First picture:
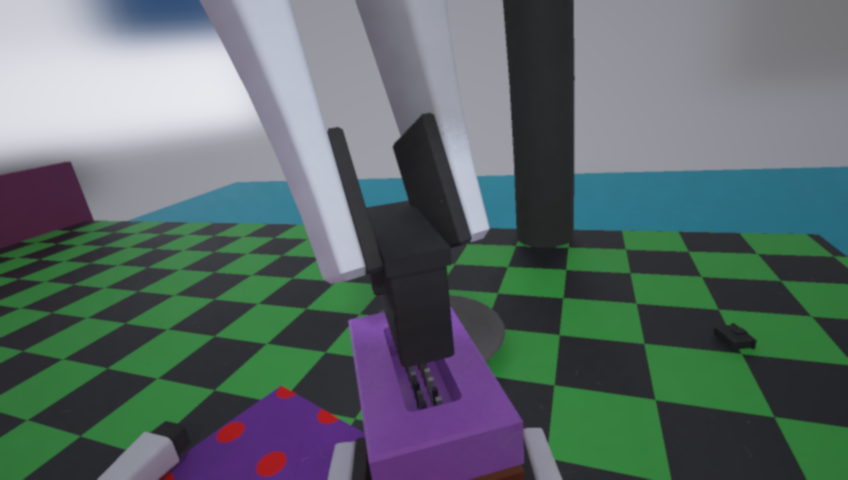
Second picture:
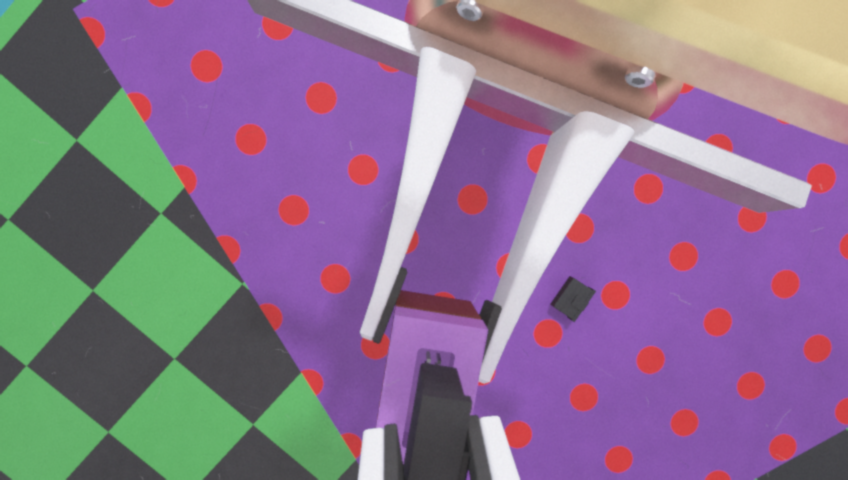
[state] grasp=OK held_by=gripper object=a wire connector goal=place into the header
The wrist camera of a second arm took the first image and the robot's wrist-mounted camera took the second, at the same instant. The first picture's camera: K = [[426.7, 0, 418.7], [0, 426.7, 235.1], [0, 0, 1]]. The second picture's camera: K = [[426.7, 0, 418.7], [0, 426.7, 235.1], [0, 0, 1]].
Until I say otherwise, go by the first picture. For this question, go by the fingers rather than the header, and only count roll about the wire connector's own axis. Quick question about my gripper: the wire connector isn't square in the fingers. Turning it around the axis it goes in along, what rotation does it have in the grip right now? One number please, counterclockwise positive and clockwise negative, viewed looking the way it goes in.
-15°

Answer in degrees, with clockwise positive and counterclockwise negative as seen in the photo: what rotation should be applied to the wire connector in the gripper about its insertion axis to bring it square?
-15°

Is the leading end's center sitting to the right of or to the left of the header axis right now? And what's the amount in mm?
0 mm

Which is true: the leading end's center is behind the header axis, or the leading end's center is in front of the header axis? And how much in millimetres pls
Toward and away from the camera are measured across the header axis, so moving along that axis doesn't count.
0 mm
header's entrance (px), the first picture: (417, 358)
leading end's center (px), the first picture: (412, 322)
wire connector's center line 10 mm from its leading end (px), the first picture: (403, 255)
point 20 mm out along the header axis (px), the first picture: (400, 225)
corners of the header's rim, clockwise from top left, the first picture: (382, 328), (425, 318), (463, 399), (407, 413)
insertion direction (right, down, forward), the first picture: [0.10, 0.93, 0.35]
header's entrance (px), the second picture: (428, 400)
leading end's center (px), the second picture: (430, 417)
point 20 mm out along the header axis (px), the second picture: (434, 468)
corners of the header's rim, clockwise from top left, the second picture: (418, 347), (455, 353), (438, 452), (401, 447)
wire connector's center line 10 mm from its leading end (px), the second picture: (433, 451)
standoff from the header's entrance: 6 mm
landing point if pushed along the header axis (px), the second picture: (428, 401)
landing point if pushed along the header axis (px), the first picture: (416, 358)
